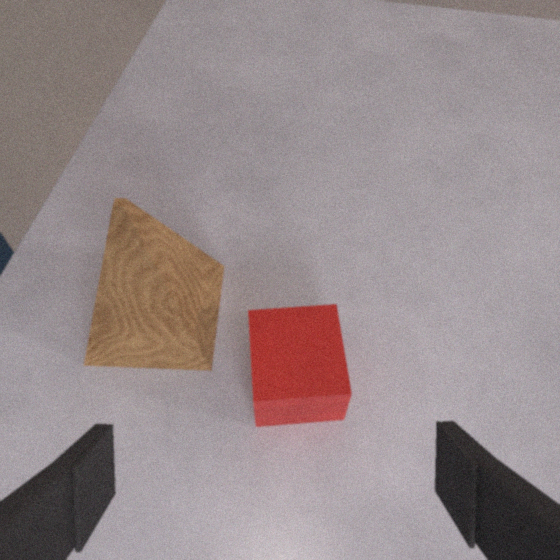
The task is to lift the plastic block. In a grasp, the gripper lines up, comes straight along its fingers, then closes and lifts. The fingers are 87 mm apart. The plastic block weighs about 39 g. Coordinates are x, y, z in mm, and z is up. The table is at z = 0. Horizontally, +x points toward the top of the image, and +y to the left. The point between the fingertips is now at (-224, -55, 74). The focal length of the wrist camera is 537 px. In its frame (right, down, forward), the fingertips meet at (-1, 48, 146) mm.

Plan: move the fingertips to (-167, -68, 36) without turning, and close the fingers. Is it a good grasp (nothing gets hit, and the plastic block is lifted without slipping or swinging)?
No
